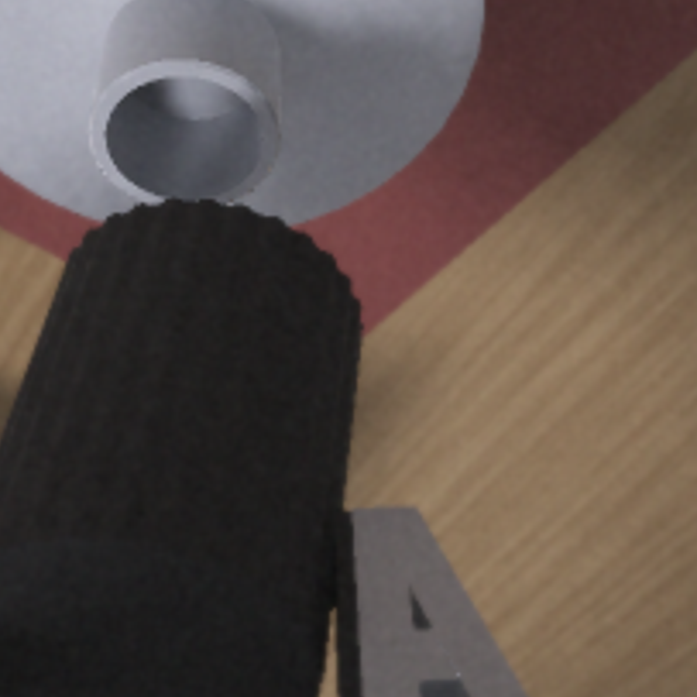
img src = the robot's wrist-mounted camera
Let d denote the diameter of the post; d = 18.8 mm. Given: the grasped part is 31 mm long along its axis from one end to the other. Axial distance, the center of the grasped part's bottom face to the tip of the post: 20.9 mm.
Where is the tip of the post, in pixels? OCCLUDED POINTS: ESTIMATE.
(184,140)

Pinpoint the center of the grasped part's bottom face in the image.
(211,312)

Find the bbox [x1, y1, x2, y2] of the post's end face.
[88, 61, 280, 212]

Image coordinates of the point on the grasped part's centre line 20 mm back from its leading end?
(163,511)

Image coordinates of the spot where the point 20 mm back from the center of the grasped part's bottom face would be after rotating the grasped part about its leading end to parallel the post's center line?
(200,510)

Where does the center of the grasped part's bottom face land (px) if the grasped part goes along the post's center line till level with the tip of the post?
(219,158)

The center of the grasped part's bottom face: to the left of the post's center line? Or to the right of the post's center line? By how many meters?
right, 0.004 m

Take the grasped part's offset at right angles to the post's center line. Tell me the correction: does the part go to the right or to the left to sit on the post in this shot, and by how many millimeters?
To the left, 4 millimeters

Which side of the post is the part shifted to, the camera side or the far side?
The far side, 2 mm.

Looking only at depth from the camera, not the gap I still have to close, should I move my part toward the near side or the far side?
Toward the near side.

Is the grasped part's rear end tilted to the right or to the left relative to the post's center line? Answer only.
left

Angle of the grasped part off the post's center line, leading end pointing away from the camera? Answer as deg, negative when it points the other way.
-1
